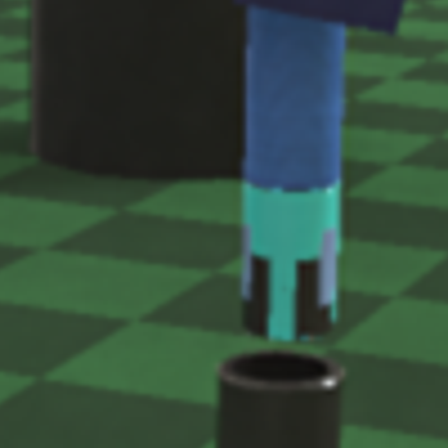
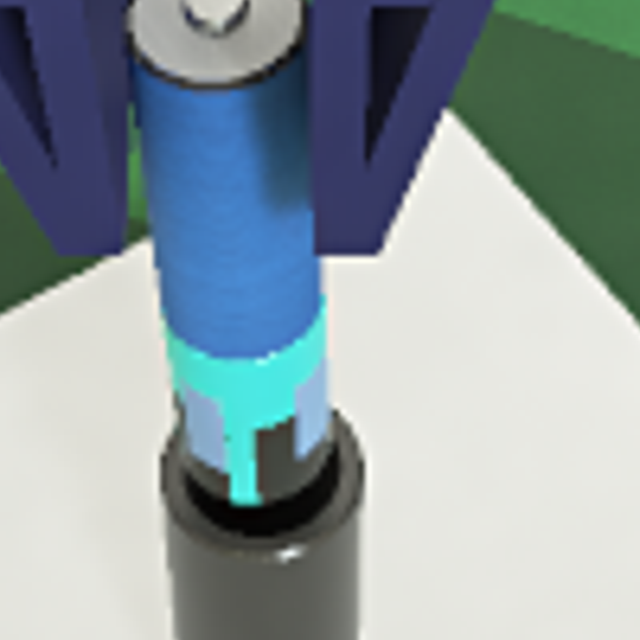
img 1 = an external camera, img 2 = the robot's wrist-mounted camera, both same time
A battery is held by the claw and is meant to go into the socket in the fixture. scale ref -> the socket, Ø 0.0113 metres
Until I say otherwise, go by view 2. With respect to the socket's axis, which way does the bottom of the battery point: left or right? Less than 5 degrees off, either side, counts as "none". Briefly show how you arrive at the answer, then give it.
Bottom at (255, 438)
30 mm back along its center line: (230, 170)
If it were straight, that would be at (245, 174)
The difference has a component of 15.1 px left
At about 16.78 px/mm, that's 15.1 / 16.78 = 0.9 mm
Its top leans asin(0.9 / 30) = 2° that way, so its bottom points right
Final answer: none

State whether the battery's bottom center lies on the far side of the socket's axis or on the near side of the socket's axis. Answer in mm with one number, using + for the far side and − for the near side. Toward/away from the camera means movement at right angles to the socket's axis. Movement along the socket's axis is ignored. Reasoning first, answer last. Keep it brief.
View 2: bottom at (255, 438), socket at (261, 466)
View 1: bottom at (288, 328), socket at (280, 367)
Let g be the gap along the axis, d the offset away from view 2's camera, and s the offset to the right in view 2
s ≈ -0.3 mm
In view 2 it looks 1.9 mm out along the axis: 0.51 g + 0.86 d = 1.9
In view 1 it looks 4.5 mm out along the axis: 0.95 g - 0.03 d + 0.3 s = 4.5
Solving: g = 4.8 mm, d = -0.6 mm
Final answer: -0.6

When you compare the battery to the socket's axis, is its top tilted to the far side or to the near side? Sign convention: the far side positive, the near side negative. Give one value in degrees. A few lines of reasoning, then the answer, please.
Bottom at (255, 438)
30 mm back along its center line: (230, 170)
If it were straight, that would be at (245, 174)
The difference has a component of 4.3 px to the far side
At about 13.34 px/mm, that's 4.3 / 13.34 = 0.3 mm
Its top leans asin(0.3 / 30) = 1° that way, so its bottom points to the near side
Final answer: 1
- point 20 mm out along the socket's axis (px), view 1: (286, 196)
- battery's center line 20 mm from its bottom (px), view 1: (292, 156)
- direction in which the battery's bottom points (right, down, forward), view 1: [-0.05, 0.95, 0.30]
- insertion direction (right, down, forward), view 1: [-0.05, 0.96, 0.27]
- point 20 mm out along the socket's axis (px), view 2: (255, 305)
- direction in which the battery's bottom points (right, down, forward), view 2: [0.03, 0.65, 0.76]
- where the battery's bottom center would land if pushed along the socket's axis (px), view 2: (256, 475)
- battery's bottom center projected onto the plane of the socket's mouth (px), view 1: (286, 368)

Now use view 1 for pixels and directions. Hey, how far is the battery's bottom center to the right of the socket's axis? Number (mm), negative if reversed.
0.7
